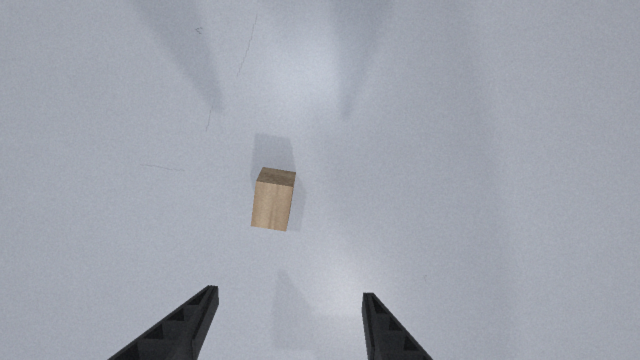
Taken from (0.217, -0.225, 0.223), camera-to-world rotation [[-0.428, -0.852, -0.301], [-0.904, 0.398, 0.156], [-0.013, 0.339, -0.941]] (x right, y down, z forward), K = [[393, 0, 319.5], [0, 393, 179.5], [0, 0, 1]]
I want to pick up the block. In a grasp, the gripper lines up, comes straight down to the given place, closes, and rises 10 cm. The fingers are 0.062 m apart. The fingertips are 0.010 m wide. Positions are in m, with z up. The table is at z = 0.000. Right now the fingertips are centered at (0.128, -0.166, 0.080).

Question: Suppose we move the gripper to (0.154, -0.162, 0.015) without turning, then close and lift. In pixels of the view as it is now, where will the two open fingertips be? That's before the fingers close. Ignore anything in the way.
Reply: (217, 192) and (326, 197)

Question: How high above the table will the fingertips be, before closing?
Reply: 0.015 m

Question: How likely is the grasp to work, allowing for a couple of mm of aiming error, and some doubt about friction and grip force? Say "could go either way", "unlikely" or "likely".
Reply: likely

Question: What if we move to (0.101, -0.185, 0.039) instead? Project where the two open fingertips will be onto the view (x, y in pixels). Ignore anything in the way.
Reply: (293, 275) and (407, 280)

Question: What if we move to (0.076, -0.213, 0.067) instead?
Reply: (363, 327) and (491, 332)

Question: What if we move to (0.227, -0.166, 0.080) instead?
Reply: (78, 82) and (252, 90)

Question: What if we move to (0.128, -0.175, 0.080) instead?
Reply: (236, 288) and (381, 294)
